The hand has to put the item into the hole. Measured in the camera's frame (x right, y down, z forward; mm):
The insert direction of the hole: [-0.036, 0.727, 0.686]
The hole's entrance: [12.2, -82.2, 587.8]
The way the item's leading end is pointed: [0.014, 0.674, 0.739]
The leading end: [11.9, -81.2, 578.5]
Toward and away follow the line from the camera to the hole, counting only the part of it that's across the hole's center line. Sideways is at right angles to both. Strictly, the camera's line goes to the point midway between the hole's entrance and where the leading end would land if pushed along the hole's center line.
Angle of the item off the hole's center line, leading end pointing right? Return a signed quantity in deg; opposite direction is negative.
3
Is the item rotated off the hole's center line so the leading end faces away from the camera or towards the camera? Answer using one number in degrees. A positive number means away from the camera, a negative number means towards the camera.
4
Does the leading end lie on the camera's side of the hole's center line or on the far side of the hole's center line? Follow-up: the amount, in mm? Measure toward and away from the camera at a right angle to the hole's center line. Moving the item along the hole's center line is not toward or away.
Camera's side, 7.5 mm
